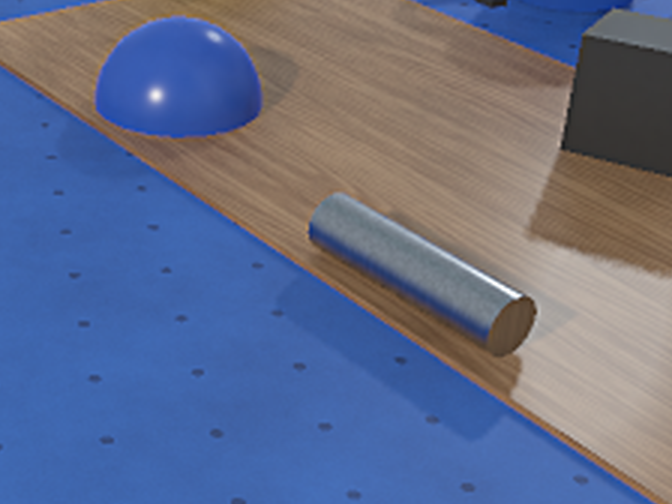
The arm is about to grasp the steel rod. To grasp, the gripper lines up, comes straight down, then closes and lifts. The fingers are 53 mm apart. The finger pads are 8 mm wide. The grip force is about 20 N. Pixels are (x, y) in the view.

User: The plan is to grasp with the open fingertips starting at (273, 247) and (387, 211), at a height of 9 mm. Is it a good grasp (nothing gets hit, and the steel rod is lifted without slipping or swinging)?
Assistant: Yes.
